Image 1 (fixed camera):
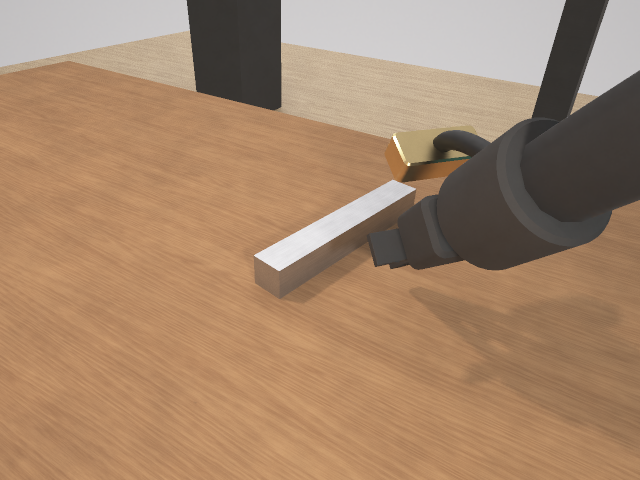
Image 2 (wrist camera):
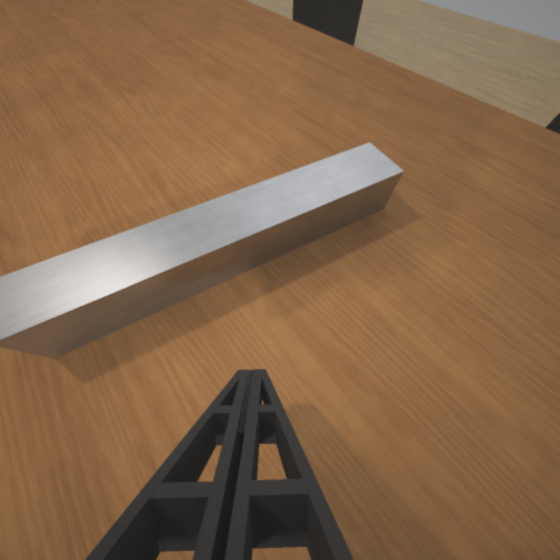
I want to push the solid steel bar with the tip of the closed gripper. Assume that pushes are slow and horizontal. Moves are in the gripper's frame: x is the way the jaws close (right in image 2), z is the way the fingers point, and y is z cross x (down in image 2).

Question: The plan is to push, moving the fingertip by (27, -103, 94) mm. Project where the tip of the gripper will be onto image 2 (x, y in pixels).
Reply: (300, 155)

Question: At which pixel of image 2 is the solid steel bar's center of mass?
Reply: (232, 236)

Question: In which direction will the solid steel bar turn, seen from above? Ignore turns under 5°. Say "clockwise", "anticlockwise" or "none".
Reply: anticlockwise
